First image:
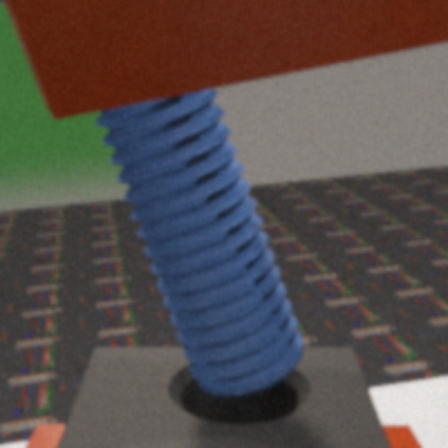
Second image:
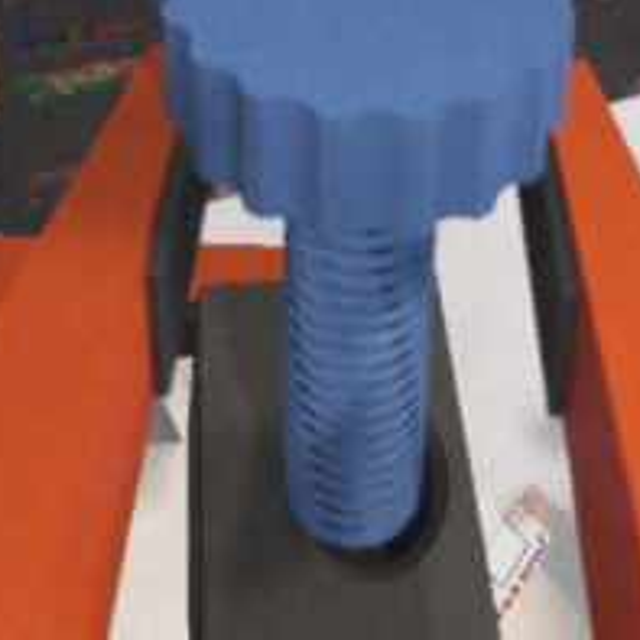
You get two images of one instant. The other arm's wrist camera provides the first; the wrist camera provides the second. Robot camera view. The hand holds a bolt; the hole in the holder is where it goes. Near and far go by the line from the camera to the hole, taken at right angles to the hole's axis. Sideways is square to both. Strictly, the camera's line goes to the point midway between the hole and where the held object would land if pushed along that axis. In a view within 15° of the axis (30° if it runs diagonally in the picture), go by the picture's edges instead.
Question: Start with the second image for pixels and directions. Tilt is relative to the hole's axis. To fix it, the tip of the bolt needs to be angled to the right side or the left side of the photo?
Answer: It needs to be angled to the left side.

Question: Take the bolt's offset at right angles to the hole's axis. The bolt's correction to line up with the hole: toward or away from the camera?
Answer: Away

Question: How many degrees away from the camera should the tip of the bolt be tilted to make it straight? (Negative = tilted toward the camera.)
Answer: 14°

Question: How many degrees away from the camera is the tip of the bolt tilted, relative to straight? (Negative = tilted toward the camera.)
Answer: -14°

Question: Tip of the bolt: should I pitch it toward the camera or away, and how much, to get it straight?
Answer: Away, 14°

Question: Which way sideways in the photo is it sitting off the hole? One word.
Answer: left

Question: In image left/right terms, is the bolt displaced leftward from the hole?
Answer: Yes

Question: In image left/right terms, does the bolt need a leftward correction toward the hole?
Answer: No
